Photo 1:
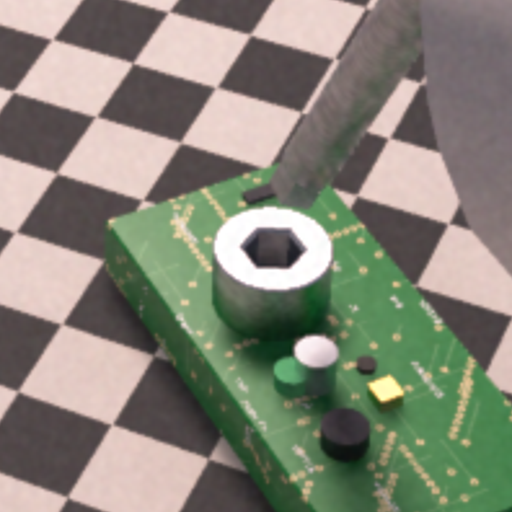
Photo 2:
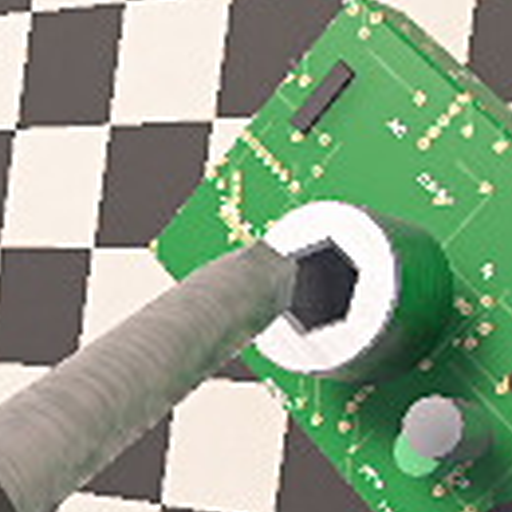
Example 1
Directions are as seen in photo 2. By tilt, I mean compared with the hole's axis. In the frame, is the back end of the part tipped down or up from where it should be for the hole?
down
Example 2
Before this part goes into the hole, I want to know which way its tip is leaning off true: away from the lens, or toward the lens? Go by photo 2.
Away from the lens
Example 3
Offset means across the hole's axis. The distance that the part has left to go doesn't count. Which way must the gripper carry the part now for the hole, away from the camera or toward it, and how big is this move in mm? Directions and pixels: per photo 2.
Away from the camera, 4 mm.
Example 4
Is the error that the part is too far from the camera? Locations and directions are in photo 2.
No
